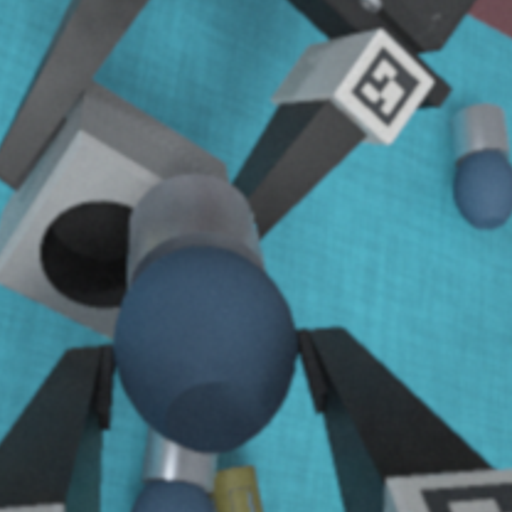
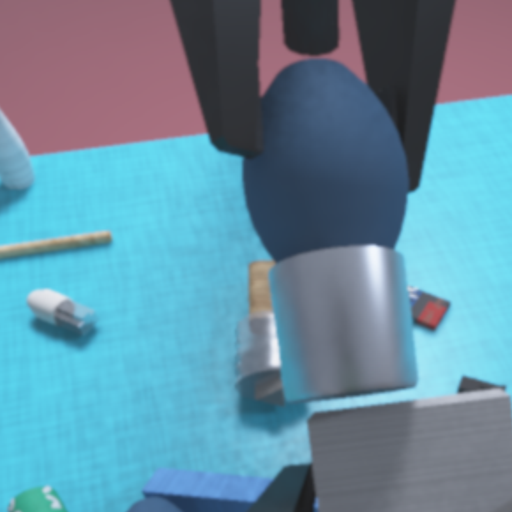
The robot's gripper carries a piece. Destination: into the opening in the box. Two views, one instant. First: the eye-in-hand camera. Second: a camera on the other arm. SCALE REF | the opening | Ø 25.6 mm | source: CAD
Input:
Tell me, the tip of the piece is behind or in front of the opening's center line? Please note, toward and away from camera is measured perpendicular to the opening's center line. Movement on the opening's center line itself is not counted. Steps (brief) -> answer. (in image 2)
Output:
Image 2: tip at (352, 394), opening at (401, 403)
Image 1: tip at (191, 228), opening at (102, 256)
Let g be the gap along the axis, d the offset away from image 2's camera, and s the offset to the right in image 2
s ≈ -9.3 mm
In image 2 it looks 2.6 mm out along the axis: 1.0 g - 0.02 d = 2.6
In image 1 it looks -6.5 mm out along the axis: 0.52 g + 0.72 d - 0.47 s = -6.5
Solving: g = 2.3 mm, d = -16.7 mm
Final answer: in front
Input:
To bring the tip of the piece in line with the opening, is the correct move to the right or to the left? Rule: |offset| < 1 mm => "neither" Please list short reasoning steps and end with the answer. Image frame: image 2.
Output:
Tip at (352, 394), opening at (401, 403)
Gap along the axis ≈ 2.2 mm
Pushed straight in, it lands at (354, 407)
Its miss has a component of 47.3 px to the left
Scale that way ≈ 5.1 px/mm
Offset = 47.3 / 5.1 = 9.3 mm
Final answer: right
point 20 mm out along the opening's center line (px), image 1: (100, 313)
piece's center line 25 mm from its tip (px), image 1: (200, 300)
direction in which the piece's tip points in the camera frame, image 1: [-0.06, -0.59, 0.80]
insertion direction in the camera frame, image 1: [-0.06, -0.59, 0.80]
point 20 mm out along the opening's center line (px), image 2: (389, 307)
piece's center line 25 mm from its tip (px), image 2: (335, 256)
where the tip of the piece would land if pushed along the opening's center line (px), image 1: (191, 223)
